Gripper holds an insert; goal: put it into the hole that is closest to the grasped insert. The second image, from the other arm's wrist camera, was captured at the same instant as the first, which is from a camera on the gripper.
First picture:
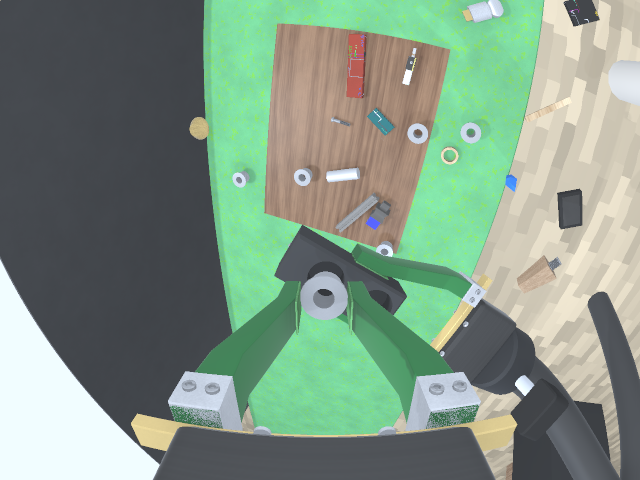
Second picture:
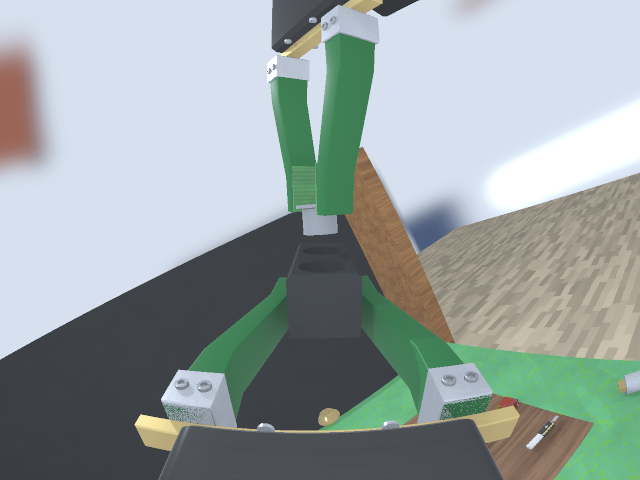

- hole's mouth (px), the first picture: [325, 279]
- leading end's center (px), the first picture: [326, 286]
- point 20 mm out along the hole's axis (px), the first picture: [326, 290]
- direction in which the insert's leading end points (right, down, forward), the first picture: [0.09, -0.25, 0.97]
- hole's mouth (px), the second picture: [322, 250]
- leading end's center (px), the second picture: [320, 233]
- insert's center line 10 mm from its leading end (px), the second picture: [319, 217]
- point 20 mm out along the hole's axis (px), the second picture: [322, 218]
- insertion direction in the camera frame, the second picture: [0.02, 0.99, 0.16]
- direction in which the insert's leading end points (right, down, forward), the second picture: [0.07, 0.99, 0.10]
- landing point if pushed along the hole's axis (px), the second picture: [321, 250]
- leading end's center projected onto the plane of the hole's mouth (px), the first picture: [325, 280]

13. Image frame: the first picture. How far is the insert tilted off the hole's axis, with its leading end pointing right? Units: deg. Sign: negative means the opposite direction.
+4.6

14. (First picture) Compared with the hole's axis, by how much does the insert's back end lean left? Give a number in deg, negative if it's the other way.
+4.6

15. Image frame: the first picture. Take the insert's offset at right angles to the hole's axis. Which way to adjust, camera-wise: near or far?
Near.

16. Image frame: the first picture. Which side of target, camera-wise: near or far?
Far.

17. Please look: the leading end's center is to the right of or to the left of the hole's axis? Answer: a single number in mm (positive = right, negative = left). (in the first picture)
0
